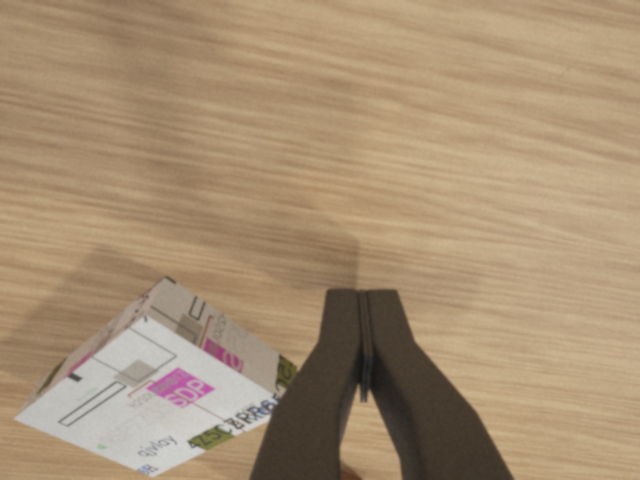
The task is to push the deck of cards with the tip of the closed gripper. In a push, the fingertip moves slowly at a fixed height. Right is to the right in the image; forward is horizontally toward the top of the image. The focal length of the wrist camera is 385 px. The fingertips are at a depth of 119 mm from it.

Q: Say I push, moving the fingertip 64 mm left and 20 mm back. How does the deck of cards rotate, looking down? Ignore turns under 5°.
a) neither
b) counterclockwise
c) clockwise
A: b

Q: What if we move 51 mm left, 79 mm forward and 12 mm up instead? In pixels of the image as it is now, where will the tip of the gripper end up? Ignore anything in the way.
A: (85, 28)

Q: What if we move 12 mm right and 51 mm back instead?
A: (383, 405)

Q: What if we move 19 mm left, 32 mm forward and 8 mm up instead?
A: (291, 245)

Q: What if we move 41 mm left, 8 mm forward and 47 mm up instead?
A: (172, 454)

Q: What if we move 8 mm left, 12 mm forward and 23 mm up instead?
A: (336, 348)
